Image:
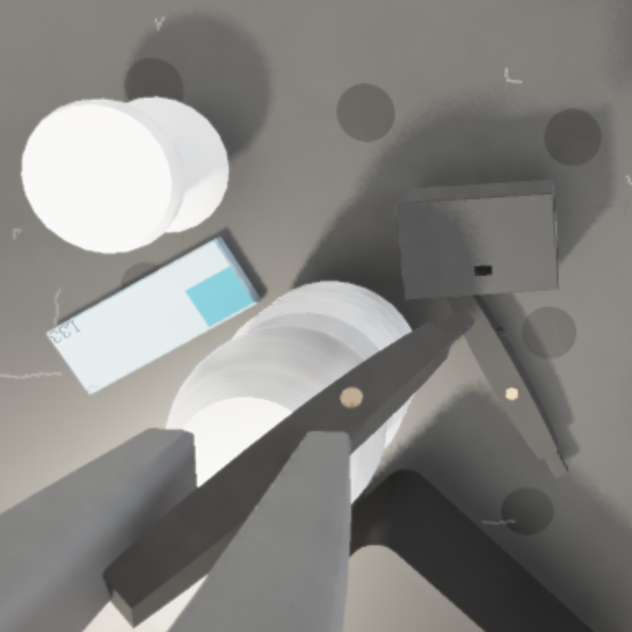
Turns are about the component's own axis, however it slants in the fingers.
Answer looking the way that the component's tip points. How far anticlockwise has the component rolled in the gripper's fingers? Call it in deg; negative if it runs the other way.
-18.6

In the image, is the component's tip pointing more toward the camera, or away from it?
away

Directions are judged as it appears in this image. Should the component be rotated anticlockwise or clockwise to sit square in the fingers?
anticlockwise

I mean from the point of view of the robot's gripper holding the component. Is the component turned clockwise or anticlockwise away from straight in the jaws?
clockwise
